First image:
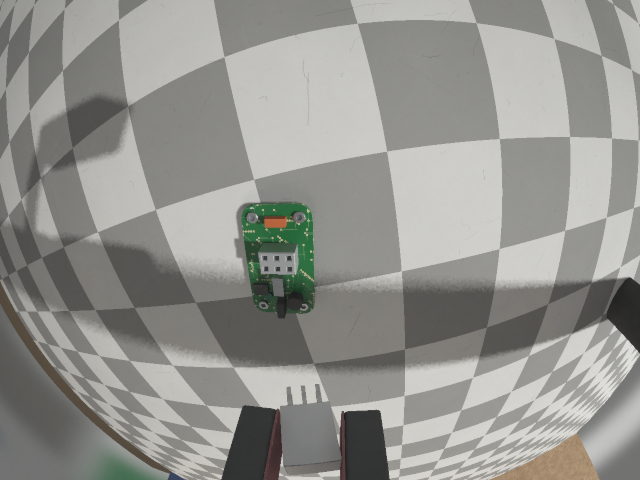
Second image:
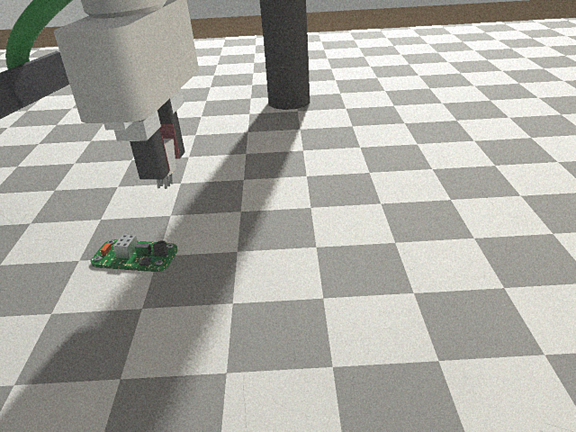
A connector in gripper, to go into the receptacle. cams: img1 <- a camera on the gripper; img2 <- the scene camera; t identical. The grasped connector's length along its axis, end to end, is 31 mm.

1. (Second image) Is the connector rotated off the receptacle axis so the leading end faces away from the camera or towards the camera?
towards

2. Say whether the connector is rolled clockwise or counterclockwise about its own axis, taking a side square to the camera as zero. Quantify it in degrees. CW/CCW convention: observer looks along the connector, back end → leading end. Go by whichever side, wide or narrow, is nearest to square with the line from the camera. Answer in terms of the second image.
clockwise, 23.5°

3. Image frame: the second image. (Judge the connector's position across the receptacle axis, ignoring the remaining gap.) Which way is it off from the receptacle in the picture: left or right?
Right

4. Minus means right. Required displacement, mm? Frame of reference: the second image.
34.3 mm

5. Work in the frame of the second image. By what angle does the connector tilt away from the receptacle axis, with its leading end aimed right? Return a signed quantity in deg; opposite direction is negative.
-4.9

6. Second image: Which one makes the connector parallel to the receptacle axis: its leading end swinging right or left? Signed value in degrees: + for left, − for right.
-4.9
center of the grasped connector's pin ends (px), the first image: (303, 390)
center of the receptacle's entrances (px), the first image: (276, 264)
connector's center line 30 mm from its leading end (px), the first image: (313, 466)
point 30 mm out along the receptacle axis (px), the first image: (259, 308)
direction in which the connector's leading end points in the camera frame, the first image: [-0.13, -0.39, 0.91]
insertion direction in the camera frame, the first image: [0.04, -0.39, 0.92]
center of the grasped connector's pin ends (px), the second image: (165, 186)
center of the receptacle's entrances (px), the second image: (124, 240)
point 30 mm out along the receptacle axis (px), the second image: (115, 203)
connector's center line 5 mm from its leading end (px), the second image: (164, 179)
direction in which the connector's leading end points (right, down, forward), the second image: [0.01, 0.93, 0.36]
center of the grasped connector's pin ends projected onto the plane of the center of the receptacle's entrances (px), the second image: (174, 232)
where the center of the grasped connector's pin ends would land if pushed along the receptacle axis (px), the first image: (310, 323)
